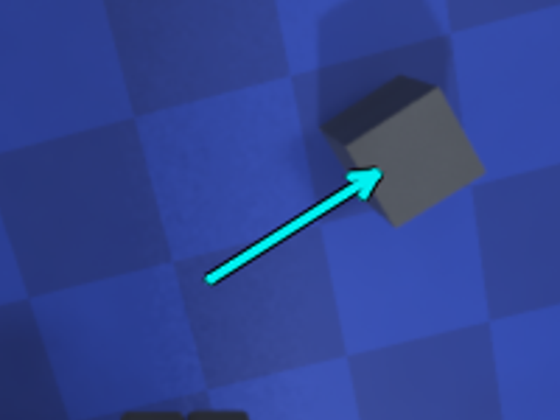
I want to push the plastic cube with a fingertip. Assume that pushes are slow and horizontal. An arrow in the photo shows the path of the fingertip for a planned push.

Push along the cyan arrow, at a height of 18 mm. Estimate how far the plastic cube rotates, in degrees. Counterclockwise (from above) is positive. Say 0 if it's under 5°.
0
